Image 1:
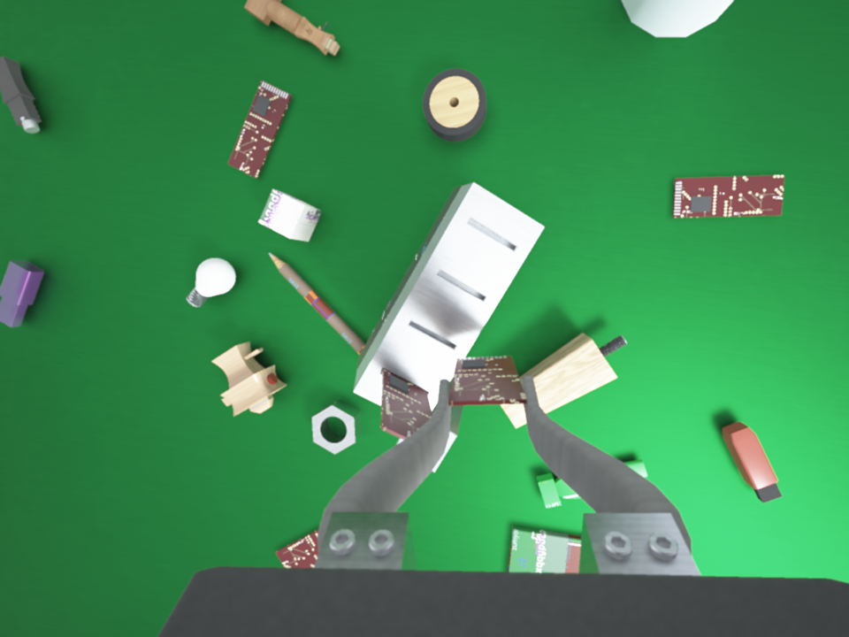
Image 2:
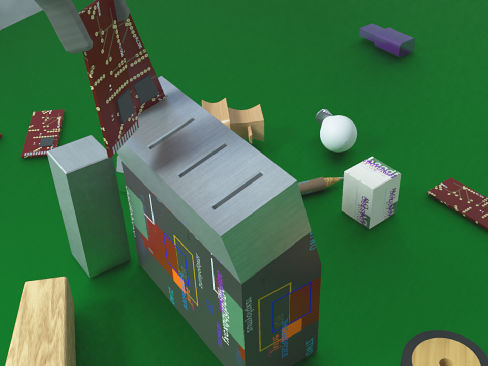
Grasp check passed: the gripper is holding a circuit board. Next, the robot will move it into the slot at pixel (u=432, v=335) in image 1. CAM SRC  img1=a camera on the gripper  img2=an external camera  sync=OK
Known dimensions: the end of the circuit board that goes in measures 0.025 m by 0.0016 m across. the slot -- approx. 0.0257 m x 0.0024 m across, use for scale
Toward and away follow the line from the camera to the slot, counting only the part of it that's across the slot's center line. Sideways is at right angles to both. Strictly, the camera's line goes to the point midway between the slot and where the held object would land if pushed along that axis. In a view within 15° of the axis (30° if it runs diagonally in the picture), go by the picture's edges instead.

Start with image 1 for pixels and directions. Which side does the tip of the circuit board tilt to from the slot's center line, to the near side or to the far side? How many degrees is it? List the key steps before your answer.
Tip at (483, 358)
50 mm back along its center line: (486, 389)
If it were straight, that would be at (513, 403)
The difference has a component of 23.3 px to the near side
At about 2.58 px/mm, that's 23.3 / 2.58 = 9.0 mm
Its rear end leans asin(9.0 / 50) = 10° that way, so its tip points to the far side
Answer: Far side, 10 deg
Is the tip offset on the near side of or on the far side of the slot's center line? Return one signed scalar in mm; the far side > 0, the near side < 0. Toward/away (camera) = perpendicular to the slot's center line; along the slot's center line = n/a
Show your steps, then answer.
Image 1: tip at (483, 358), slot at (432, 335)
Image 2: tip at (124, 142), slot at (171, 132)
Let g be the gap along the axis, d the offset away from image 1's camera, and s the offset to the right in image 1
s ≈ 16.0 mm
In image 1 it looks 18.4 mm out along the axis: 0.29 g + 0.95 d - 0.12 s = 18.4
In image 2 it looks 4.4 mm out along the axis: 0.79 g + 0.17 d - 0.59 s = 4.4
Solving: g = 13.8 mm, d = 17.2 mm
Answer: 17.2
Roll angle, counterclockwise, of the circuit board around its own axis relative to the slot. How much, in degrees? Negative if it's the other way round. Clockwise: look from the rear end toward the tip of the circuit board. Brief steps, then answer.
Across its tip, its midline runs from (456, 359) to (511, 357)
Matched to the slot, that would run from (460, 344) to (507, 372)
So it's rolled about 34° counterclockwise
Answer: 34
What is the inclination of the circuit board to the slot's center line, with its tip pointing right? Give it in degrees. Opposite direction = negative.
7
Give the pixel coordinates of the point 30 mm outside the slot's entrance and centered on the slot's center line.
(440, 354)
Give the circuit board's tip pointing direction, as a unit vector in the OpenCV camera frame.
[0.11, -0.14, 0.98]
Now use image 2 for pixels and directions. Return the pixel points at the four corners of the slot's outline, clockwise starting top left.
(147, 146), (192, 116), (195, 118), (150, 148)
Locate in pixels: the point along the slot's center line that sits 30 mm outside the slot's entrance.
(149, 82)
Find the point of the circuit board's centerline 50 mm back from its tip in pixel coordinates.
(101, 38)
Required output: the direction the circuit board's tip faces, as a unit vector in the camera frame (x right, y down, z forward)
[0.07, 0.79, 0.61]
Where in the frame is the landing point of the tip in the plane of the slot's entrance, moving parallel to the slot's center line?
(135, 164)
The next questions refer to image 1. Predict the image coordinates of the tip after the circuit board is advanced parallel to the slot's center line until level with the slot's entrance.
(477, 349)
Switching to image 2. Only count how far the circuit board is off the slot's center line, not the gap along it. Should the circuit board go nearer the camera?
No
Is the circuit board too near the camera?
Yes
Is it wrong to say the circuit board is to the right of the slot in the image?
Yes
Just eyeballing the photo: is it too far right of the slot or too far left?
It's too far left.
